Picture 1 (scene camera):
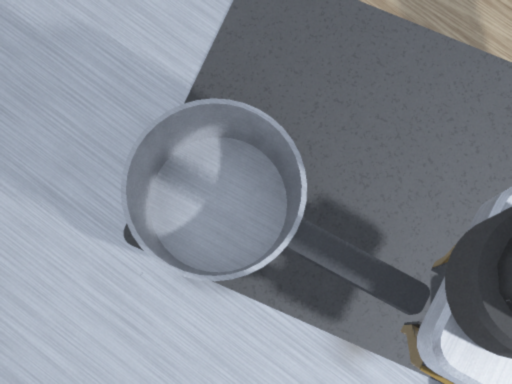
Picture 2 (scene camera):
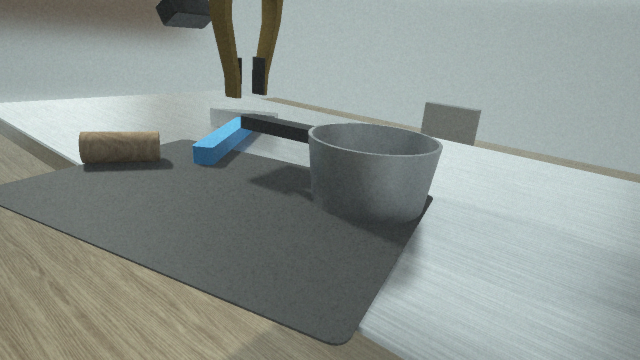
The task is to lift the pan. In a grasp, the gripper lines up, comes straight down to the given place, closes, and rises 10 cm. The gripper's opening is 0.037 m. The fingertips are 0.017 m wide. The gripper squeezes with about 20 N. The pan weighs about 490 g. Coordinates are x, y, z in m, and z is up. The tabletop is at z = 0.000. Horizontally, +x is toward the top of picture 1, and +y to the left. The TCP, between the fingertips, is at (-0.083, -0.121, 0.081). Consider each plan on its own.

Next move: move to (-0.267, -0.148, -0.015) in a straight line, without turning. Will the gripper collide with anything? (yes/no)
yes

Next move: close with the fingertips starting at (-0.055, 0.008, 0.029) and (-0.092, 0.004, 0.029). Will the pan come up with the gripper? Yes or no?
Yes

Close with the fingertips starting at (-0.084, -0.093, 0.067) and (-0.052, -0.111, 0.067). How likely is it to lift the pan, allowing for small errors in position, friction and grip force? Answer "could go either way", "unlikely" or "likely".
unlikely

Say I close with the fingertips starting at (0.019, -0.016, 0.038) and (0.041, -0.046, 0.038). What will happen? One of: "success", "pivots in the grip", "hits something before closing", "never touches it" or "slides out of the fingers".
success

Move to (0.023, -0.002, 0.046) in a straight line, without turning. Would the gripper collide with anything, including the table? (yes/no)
yes

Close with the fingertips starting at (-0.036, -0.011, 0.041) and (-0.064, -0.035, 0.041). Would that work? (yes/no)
yes
